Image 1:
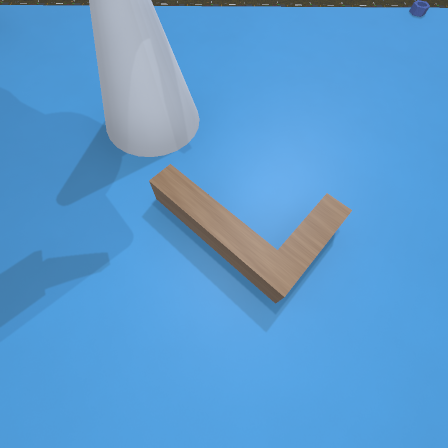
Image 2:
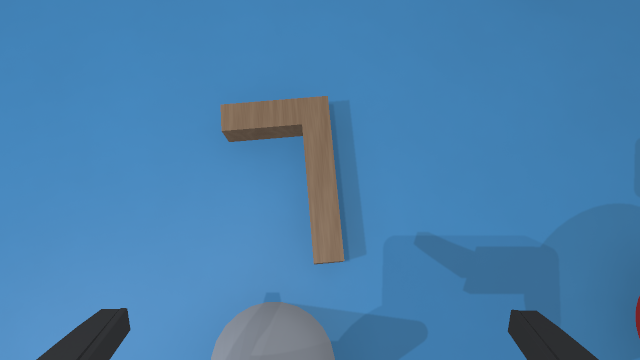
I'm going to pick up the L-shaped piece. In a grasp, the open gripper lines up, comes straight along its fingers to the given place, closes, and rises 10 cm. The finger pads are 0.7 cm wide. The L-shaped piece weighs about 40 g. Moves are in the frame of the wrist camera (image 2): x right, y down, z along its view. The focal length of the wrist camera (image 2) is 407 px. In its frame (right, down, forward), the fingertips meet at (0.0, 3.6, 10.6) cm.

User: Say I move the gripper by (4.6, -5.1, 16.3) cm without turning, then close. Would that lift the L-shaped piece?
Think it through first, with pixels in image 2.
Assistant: Open fingertips: (314, 157) and (464, 157)
Their height above the table: 1.3 cm
Way in: a finger hits the L-shaped piece at (313, 166).
Answer: No.
